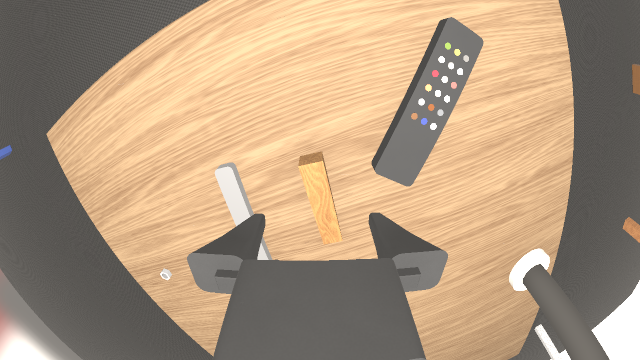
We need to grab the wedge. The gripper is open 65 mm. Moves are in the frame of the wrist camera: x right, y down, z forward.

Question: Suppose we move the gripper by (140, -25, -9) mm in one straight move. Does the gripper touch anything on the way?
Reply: No.

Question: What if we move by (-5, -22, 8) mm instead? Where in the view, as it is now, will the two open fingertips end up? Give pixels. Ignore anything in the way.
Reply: (260, 183) and (360, 183)

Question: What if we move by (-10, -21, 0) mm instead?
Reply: (248, 186) and (352, 185)

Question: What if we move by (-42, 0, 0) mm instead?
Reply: (204, 217) and (302, 218)

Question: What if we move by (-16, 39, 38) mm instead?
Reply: (256, 260) and (338, 261)

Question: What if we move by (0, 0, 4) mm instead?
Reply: (266, 218) and (367, 217)

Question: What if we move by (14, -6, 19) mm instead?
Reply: (290, 207) and (383, 205)

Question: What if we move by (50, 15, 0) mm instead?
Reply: (344, 243) and (439, 238)

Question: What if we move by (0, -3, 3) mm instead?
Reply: (266, 213) and (368, 212)
